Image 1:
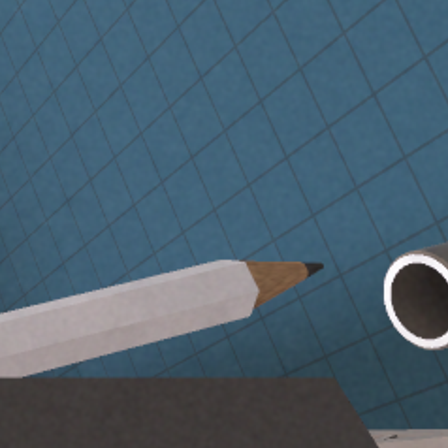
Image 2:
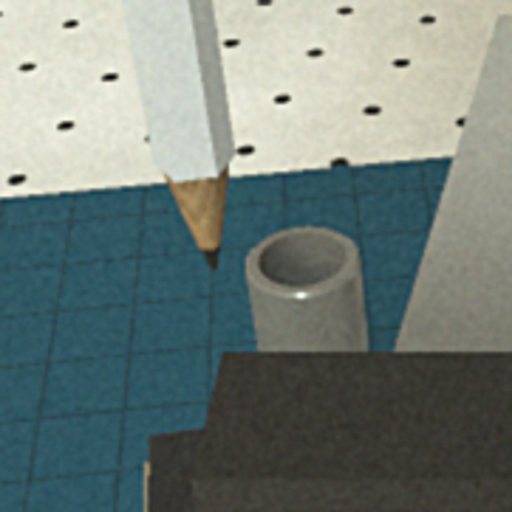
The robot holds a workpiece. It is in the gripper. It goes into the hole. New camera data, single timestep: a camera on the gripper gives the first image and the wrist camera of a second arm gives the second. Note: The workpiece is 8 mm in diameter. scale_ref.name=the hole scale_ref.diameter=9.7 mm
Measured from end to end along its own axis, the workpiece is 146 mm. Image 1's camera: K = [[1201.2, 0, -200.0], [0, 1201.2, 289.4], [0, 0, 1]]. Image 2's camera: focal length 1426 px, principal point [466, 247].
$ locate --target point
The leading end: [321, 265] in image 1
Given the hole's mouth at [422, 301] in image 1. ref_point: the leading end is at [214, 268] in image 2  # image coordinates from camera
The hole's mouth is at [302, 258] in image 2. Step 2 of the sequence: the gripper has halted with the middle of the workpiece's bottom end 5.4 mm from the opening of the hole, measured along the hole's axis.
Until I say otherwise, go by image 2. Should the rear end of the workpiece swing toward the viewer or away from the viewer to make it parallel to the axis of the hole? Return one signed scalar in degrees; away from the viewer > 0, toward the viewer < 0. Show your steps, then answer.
Leading end at [214, 268]
30 mm back along its center line: [169, 10]
If it were straight, that would be at [169, 10]
The difference has a component of 0.0 px toward the viewer
At about 5.11 px/mm, that's 0.0 / 5.11 = 0.0 mm
Its rear end leans asin(0.0 / 30) = 0° that way
Answer: 0
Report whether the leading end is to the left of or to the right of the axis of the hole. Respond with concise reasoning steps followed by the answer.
Leading end at [214, 268], hole at [302, 258]
Gap along the axis ≈ 5.4 mm
Pushed straight in, it lands at [220, 308]
Its miss has a component of 87.8 px to the left
Scale that way ≈ 9.36 px/mm
Offset = 87.8 / 9.36 = 9.4 mm
Answer: Left
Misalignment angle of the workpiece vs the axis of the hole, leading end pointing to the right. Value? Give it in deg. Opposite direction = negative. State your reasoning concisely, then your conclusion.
Leading end at [214, 268]
30 mm back along its center line: [169, 10]
If it were straight, that would be at [169, 10]
The difference has a component of 0.0 px to the right
At about 11.22 px/mm, that's 0.0 / 11.22 = 0.0 mm
Its rear end leans asin(0.0 / 30) = 0° that way
Answer: 0
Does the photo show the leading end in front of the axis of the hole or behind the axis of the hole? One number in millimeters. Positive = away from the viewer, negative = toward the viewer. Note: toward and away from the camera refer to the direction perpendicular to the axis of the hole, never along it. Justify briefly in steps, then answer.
Image 2: leading end at [214, 268], hole at [302, 258]
Image 1: leading end at [321, 265], hole at [422, 301]
Let g be the gap along the axis, d the offset away from image 2's camera, and s the offset to the right in image 2
s ≈ -9.4 mm
In image 2 it looks 0.1 mm out along the axis: 0.79 g + 0.61 d + 0.02 s = 0.1
In image 1 it looks 9.7 mm out along the axis: 0.7 g - 0.7 d - 0.15 s = 9.7
Solving: g = 5.4 mm, d = -6.5 mm
Answer: -6.5
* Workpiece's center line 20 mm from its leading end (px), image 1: [195, 298]
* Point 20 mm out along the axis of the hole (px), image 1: [294, 336]
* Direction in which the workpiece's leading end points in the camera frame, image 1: [0.92, -0.21, 0.33]
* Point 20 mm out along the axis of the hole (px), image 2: [283, 104]
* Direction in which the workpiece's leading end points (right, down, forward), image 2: [0.03, 0.79, 0.61]
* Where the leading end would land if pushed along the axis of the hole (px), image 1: [353, 257]
